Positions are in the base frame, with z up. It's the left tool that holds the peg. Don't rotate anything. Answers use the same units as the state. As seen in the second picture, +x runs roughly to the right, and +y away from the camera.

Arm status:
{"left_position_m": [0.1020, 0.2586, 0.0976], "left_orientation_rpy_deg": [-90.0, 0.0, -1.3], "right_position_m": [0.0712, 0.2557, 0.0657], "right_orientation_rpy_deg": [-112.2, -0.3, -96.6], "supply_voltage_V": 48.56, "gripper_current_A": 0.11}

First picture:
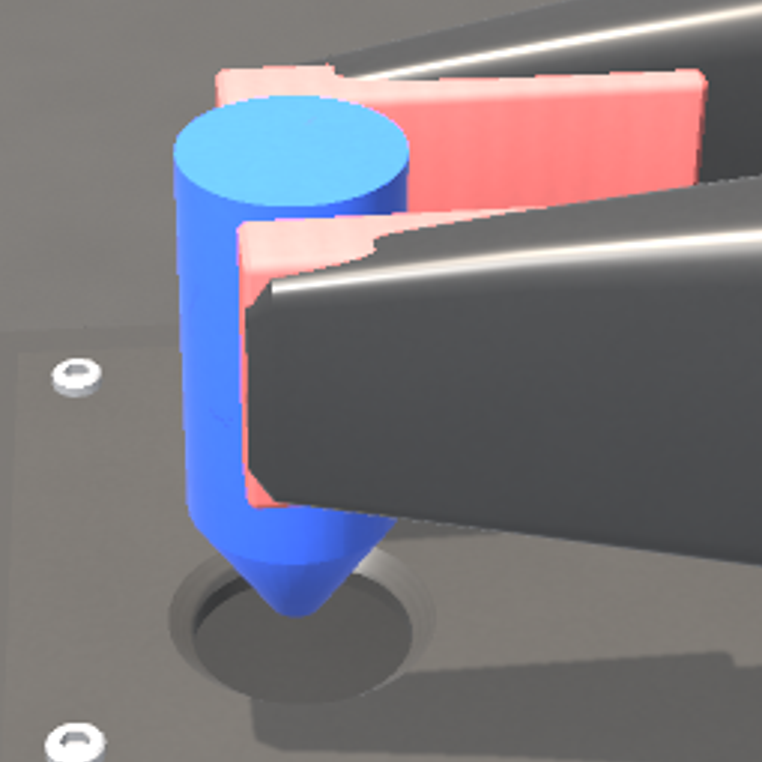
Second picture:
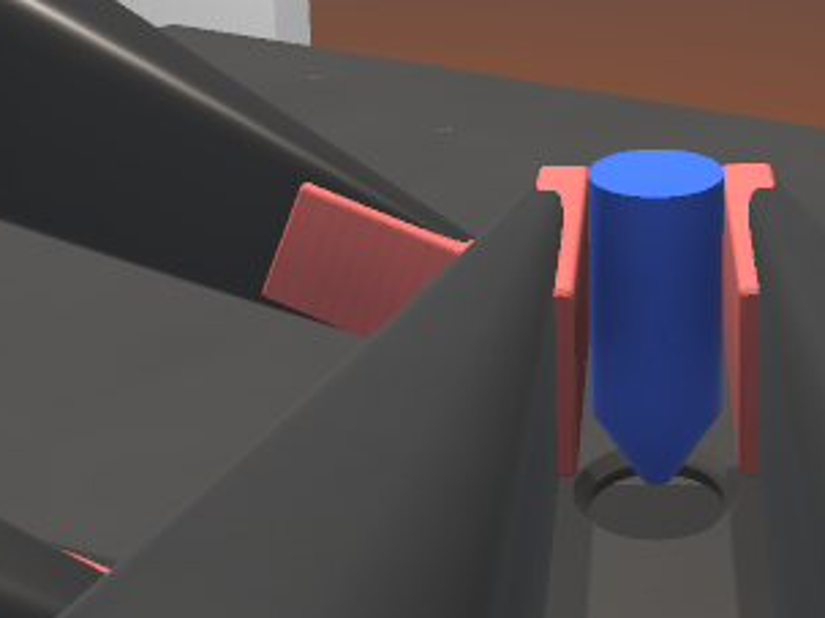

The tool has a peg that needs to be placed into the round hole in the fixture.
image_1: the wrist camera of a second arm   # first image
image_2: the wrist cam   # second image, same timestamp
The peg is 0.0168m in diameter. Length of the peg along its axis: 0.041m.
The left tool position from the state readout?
[0.1020, 0.2586, 0.0976]
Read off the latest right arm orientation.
[-112.2, -0.3, -96.6]
